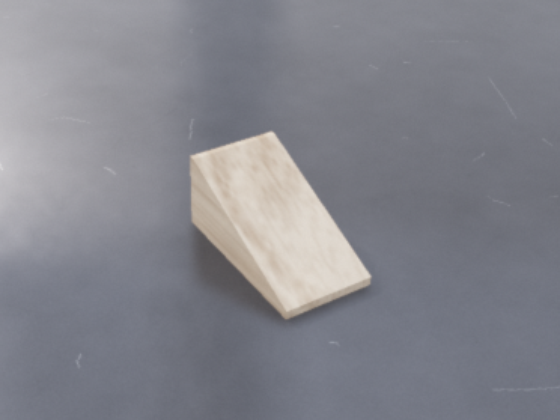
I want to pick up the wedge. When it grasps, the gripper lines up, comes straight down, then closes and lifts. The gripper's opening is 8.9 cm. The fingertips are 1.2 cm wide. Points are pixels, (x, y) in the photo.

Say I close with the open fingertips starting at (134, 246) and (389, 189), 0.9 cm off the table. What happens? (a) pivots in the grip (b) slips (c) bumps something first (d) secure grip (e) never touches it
d
